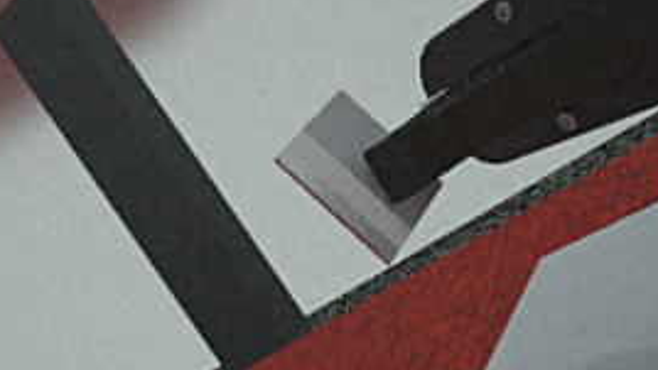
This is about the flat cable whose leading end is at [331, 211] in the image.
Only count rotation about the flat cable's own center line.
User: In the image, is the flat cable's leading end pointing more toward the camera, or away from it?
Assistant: toward
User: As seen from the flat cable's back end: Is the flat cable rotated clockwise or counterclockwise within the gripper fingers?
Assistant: clockwise
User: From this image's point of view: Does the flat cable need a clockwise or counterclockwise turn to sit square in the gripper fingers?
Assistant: clockwise
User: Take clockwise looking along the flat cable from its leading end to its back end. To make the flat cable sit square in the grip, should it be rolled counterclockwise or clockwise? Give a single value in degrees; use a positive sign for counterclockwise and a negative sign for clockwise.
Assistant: -8
